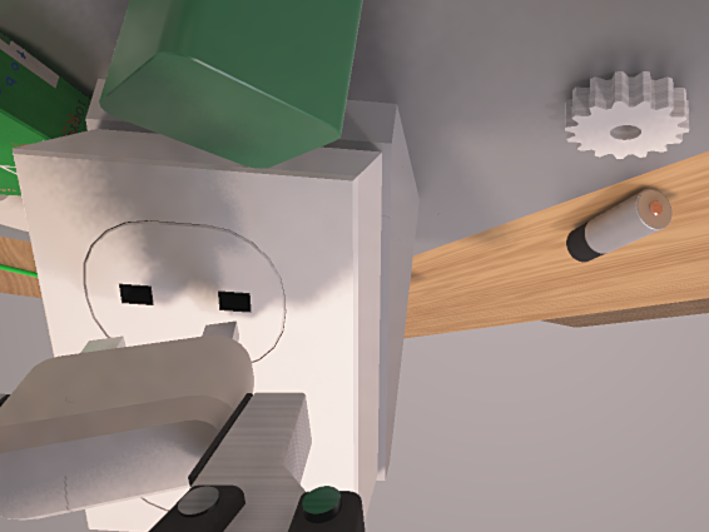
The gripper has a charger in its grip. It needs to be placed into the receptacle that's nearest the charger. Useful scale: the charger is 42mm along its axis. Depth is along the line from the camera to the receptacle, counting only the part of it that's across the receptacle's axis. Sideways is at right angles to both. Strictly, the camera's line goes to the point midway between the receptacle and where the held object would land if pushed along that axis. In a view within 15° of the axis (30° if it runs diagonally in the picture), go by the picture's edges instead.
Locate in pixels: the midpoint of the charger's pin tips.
x=167, y=337
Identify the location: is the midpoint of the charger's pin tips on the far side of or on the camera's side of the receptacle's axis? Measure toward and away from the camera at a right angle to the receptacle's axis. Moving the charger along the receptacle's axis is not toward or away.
far side
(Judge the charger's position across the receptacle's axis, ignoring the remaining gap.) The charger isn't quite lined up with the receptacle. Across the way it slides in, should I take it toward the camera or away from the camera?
toward
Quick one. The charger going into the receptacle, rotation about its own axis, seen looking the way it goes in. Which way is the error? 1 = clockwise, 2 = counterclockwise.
2
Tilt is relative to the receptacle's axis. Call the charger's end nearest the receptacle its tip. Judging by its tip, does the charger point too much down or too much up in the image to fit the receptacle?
up
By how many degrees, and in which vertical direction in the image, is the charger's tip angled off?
11° up
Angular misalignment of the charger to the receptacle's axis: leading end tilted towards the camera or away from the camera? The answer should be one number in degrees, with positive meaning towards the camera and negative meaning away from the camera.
-14
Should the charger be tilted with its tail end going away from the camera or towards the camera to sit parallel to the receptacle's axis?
away
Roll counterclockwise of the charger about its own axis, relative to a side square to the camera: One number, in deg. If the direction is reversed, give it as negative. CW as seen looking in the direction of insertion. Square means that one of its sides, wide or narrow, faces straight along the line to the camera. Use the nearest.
30
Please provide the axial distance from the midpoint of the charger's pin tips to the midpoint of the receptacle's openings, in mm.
8 mm
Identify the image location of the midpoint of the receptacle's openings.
x=185, y=298
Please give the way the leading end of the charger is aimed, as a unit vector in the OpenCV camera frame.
[-0.30, -0.32, 0.90]
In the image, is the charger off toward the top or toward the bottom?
Bottom
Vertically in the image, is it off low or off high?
Low
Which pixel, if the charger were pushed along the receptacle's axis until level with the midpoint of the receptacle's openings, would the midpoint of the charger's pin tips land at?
x=187, y=319
